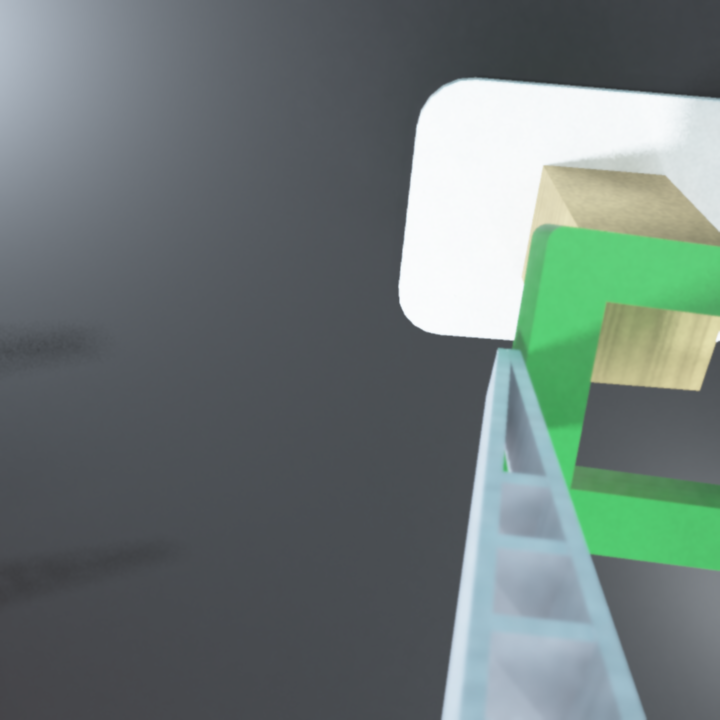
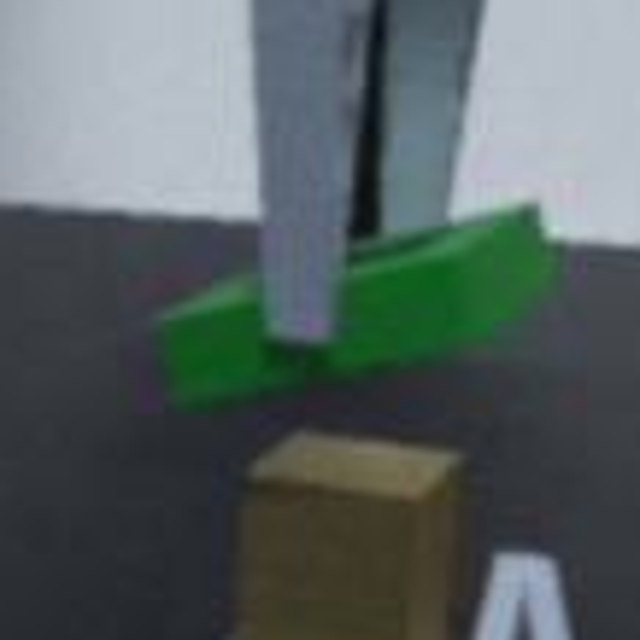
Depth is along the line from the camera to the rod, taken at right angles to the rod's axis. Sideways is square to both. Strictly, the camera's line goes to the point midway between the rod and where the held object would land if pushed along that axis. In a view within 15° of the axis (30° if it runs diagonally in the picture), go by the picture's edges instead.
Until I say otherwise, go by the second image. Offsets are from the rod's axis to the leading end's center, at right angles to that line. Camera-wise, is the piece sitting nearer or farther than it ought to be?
nearer
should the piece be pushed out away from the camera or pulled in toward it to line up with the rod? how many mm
pushed out away from the camera, 4 mm
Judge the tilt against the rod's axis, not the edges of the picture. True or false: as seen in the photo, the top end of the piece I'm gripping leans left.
True
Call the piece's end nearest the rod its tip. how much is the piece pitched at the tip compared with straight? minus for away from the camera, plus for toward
+4°
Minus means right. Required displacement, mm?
1 mm
